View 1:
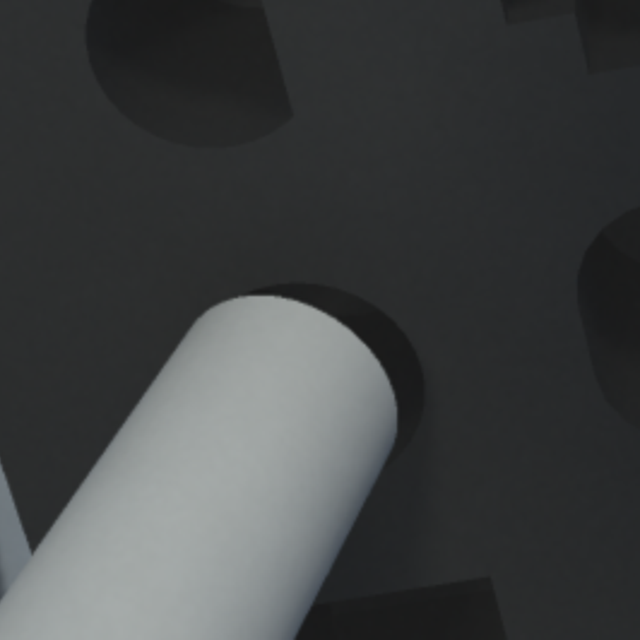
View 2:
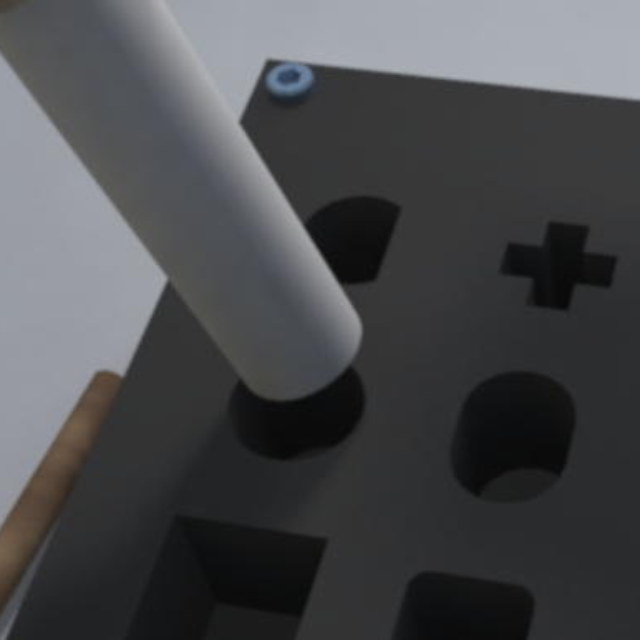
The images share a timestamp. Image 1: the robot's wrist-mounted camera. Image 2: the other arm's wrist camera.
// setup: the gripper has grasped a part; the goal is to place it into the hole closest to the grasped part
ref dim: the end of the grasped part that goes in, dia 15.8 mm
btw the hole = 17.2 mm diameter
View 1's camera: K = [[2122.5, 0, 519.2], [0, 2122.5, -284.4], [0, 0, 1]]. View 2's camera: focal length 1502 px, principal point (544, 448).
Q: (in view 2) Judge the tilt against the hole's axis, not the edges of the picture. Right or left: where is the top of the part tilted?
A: left
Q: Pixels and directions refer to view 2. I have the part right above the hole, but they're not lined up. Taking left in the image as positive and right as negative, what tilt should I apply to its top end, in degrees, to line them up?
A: -13°
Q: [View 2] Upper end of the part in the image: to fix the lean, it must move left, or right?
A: right
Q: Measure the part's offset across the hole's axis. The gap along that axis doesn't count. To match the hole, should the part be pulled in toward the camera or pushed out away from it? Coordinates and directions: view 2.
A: Pulled in
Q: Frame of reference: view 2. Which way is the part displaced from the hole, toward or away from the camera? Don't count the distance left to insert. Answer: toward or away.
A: away
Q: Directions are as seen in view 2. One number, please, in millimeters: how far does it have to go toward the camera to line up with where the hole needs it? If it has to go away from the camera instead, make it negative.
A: +3.1 mm
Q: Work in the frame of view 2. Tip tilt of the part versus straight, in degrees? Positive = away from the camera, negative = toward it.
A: -7°
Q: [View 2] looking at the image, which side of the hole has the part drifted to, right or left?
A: right
